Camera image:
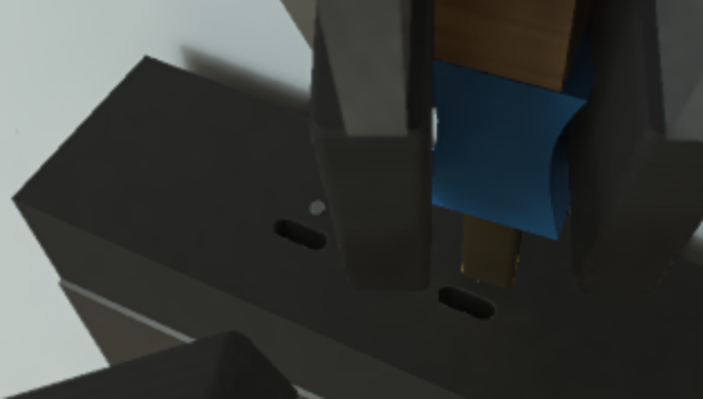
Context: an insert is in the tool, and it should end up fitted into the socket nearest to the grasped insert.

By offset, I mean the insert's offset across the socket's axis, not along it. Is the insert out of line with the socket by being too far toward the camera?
No
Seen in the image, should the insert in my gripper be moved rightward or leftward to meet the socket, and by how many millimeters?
Leftward, 2.3 mm
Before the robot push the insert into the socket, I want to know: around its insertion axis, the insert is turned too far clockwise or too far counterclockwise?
Too far counterclockwise
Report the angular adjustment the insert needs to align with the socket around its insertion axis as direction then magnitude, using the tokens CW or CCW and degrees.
CW 6
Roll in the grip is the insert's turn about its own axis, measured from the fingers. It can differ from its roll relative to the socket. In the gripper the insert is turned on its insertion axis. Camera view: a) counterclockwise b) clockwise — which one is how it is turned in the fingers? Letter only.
b
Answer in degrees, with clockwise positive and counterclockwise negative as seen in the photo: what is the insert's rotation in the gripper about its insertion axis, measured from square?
+19°
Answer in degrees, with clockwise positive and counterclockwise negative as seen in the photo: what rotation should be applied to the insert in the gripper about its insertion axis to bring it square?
-19°
